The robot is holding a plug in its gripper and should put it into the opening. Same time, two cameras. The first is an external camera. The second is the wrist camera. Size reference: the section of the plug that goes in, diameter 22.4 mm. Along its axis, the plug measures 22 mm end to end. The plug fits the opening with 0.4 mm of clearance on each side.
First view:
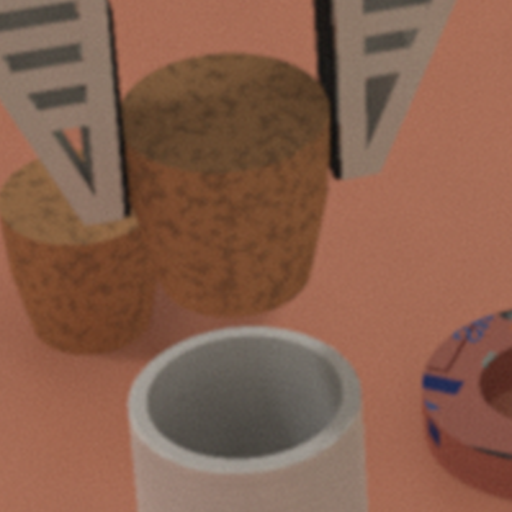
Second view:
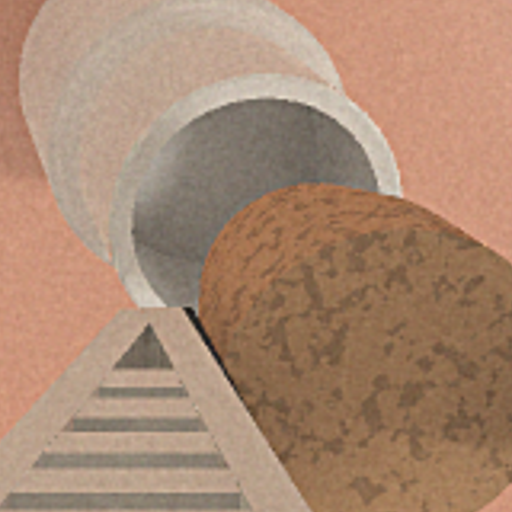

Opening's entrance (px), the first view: [244, 396]
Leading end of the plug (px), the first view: [235, 271]
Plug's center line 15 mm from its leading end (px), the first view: [227, 165]
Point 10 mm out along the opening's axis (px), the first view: [239, 329]
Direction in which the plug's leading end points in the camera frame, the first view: [0.00, 0.81, 0.59]
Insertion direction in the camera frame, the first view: [0.00, 0.81, 0.59]
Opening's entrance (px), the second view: [255, 219]
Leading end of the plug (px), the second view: [305, 285]
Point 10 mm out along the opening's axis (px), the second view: [281, 253]
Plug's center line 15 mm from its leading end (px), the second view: [357, 352]
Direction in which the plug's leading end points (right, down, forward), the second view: [0.00, -0.35, 0.94]
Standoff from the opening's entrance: 18.4 mm
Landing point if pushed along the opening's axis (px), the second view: [255, 219]
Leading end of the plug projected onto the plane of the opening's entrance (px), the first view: [244, 396]

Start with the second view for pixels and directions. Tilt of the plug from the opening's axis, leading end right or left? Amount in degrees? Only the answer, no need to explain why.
0°
